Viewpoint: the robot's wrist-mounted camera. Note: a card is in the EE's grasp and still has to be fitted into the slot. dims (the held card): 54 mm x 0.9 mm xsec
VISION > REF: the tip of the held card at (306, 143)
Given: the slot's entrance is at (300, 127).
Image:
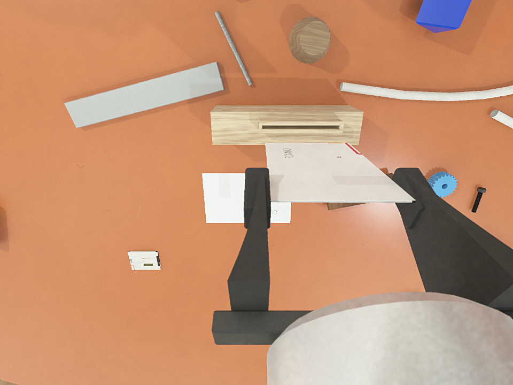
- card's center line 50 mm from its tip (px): (322, 169)
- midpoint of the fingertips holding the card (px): (329, 178)
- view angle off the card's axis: 17°
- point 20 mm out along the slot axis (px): (305, 133)

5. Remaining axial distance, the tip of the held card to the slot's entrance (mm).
Can't tell exactly from nearly end-on: about 18 to 40 mm. A side view would settle it.
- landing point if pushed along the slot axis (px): (301, 135)

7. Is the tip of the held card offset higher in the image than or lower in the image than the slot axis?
lower
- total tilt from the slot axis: 0°
